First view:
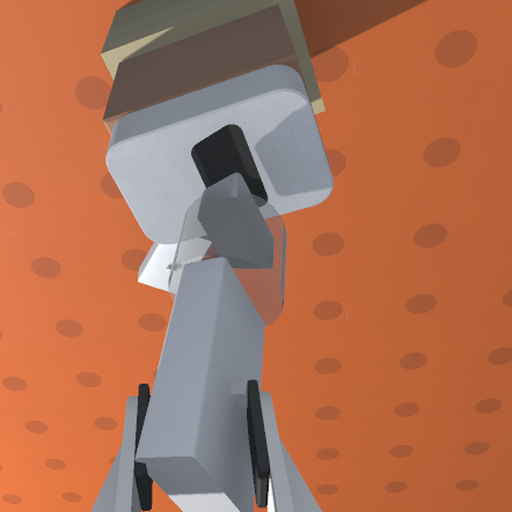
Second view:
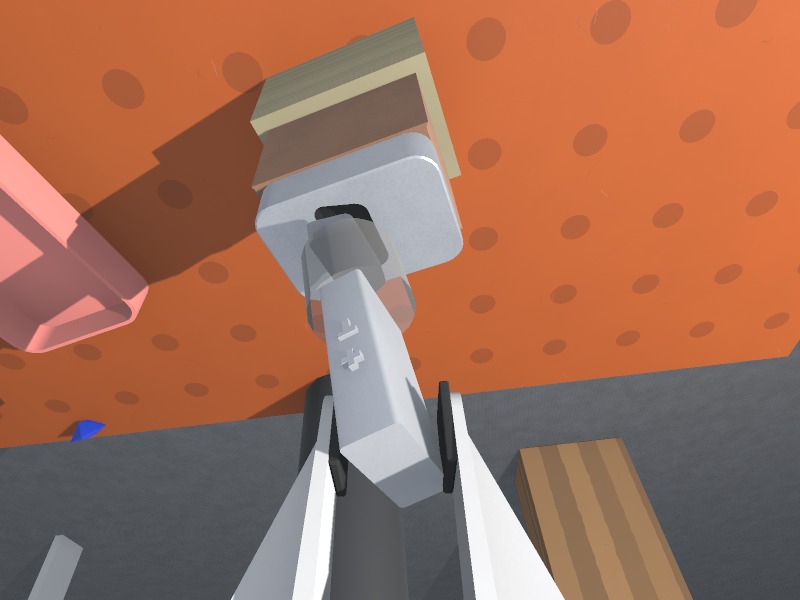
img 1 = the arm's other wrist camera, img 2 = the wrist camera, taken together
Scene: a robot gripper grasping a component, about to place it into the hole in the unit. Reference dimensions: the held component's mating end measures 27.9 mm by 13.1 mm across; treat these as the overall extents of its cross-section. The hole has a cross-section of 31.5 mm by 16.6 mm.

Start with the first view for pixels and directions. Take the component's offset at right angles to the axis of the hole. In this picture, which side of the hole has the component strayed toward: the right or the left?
It has strayed toward the right.
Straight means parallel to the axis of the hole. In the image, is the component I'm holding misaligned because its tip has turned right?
Yes
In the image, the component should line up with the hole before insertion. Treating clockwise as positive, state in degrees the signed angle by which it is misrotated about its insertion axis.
-4°
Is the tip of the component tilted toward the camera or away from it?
toward
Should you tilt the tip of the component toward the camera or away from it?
away
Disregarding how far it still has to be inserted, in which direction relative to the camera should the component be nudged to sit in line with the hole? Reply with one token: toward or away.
toward
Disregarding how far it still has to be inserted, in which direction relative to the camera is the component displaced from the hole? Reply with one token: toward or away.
away
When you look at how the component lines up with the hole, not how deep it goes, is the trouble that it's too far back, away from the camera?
Yes
